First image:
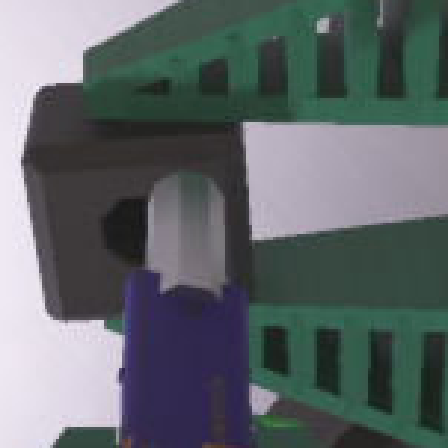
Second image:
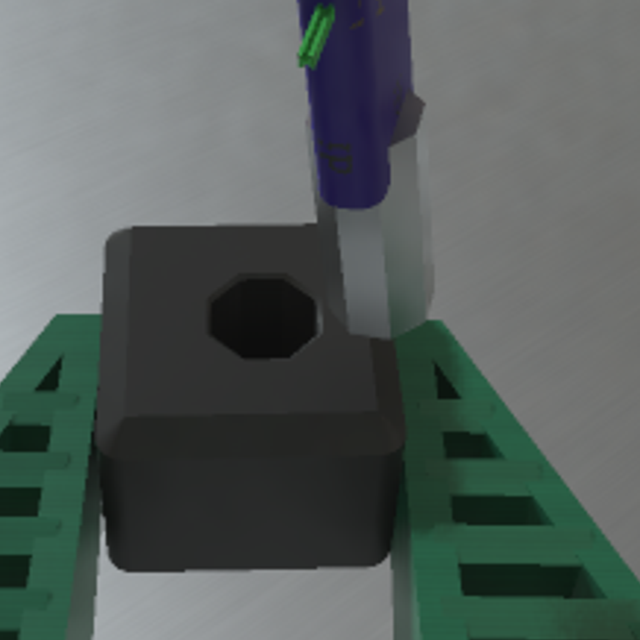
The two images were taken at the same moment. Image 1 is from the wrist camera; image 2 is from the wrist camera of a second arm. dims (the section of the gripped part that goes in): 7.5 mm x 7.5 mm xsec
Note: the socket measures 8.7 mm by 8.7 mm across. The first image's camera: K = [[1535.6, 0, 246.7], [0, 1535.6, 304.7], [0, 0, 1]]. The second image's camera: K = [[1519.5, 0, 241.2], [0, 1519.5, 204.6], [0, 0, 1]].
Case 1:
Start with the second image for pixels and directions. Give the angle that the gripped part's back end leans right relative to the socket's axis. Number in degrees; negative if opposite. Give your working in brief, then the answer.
Tip at (381, 301)
20 mm back along its center line: (363, 98)
If it were straight, that would be at (402, 97)
The difference has a component of 38.7 px left
At about 15.19 px/mm, that's 38.7 / 15.19 = 2.5 mm
Its back end leans asin(2.5 / 20) = 7° that way, so its tip points right
=> -7

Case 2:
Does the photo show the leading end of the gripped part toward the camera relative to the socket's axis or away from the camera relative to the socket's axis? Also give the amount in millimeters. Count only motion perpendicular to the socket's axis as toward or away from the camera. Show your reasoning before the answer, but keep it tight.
The second image: tip at (381, 301), socket at (264, 315)
The first image: tip at (186, 199), socket at (141, 231)
Let g be the gap along the axis, d the offset away from the second image's camera, and s the offset to the right in the second image
s ≈ 9.1 mm
In the second image it looks 1.3 mm out along the axis: 0.67 g + 0.74 d - 0.04 s = 1.3
In the first image it looks 4.6 mm across the axis (right is positive): -1.0 d - 0.04 s = 4.6
Solving: g = 8.0 mm, d = -5.0 mm
=> 5.0 mm toward

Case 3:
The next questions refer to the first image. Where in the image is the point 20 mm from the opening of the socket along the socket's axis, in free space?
(135, 331)

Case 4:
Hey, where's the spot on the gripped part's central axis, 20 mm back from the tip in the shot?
(186, 323)

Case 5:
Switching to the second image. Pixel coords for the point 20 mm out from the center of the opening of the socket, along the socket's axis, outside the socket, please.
(268, 130)

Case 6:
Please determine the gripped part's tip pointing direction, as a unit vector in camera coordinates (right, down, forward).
[0.12, 0.71, 0.69]

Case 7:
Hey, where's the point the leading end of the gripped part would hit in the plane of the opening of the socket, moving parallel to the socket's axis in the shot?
(374, 369)

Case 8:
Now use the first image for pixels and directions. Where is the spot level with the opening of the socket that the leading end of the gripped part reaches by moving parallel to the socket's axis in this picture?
(186, 163)

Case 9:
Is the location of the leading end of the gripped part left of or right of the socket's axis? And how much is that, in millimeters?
4.8 mm right
